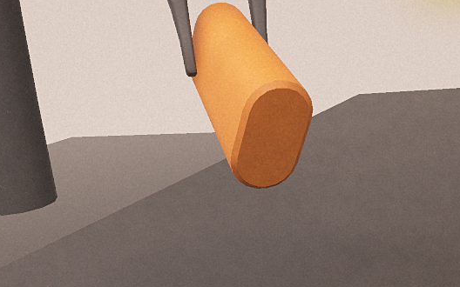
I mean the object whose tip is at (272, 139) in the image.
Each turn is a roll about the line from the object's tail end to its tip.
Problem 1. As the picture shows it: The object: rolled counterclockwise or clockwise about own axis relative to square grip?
Clockwise
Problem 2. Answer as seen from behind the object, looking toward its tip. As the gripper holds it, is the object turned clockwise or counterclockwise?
Counterclockwise
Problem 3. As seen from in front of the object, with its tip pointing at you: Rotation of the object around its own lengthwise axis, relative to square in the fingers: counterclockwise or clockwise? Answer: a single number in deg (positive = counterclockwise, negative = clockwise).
-18
